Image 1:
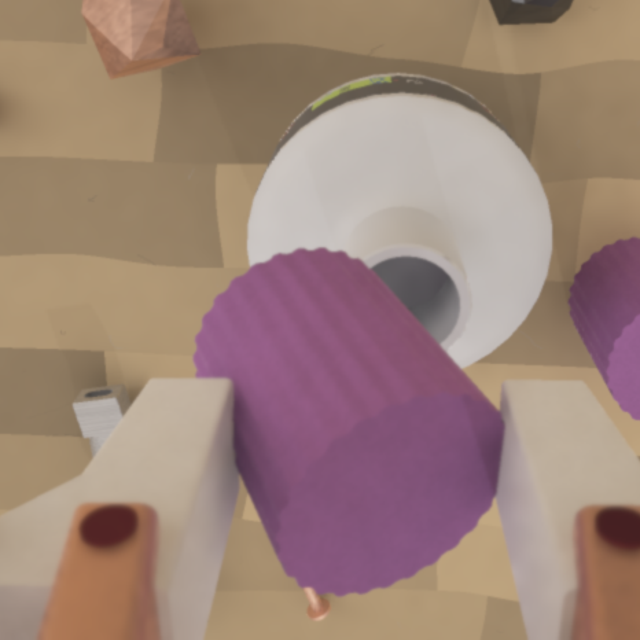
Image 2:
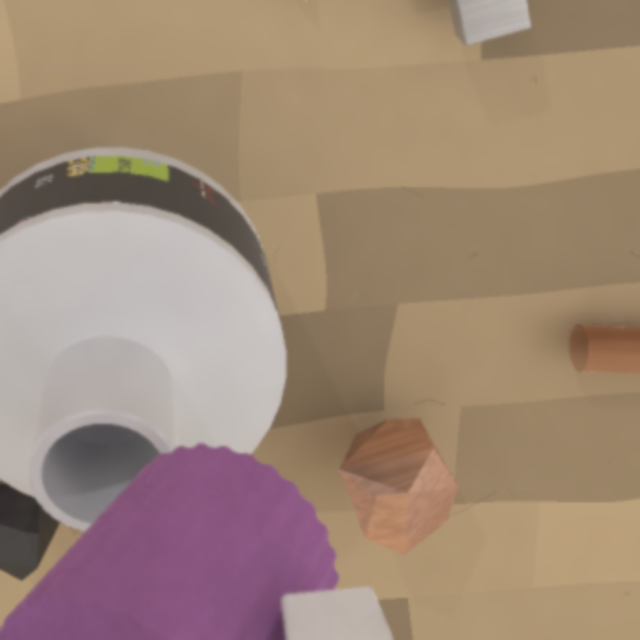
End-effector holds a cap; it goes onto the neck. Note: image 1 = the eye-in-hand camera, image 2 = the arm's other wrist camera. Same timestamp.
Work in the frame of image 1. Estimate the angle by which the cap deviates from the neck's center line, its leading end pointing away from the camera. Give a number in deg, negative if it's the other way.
-9
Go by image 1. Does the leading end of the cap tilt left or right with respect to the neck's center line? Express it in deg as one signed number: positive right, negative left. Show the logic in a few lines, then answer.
Leading end at (295, 338)
30 mm back along its center line: (394, 490)
If it were straight, that would be at (269, 472)
The difference has a component of 124.6 px right
At about 9.43 px/mm, that's 124.6 / 9.43 = 13.2 mm
Its back end leans asin(13.2 / 30) = 26° that way, so its leading end points left
Answer: -26
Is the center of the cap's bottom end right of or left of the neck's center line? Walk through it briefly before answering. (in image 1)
Leading end at (295, 338), neck at (405, 307)
Gap along the axis ≈ 14.2 mm
Pushed straight on, it lands at (303, 295)
Its miss has a component of 102.7 px left
Scale that way ≈ 6.45 px/mm
Offset = 102.7 / 6.45 = 15.9 mm
Answer: Left
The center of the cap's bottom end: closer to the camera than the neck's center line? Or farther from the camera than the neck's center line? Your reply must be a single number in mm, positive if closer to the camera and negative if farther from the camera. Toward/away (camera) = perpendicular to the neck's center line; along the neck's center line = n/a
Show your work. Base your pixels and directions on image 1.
Image 1: leading end at (295, 338), neck at (405, 307)
Image 2: leading end at (227, 548), neck at (103, 475)
Let g be the gap along the axis, d the offset away from image 1's camera, and s the offset to the right in image 1
s ≈ -15.9 mm
In image 1 it looks 2.8 mm out along the axis: 0.43 g + 0.89 d + 0.14 s = 2.8
In image 2 it looks 8.1 mm out along the axis: 0.63 g - 0.77 d + 0.11 s = 8.1
Solving: g = 14.2 mm, d = -1.2 mm
Answer: 1.2
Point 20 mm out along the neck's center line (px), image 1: (411, 371)
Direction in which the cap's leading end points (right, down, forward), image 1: [-0.43, -0.48, 0.76]
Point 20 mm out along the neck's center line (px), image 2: (97, 584)
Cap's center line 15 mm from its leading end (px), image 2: (176, 623)
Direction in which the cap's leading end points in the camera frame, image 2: [0.45, -0.23, 0.86]
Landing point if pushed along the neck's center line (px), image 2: (220, 474)
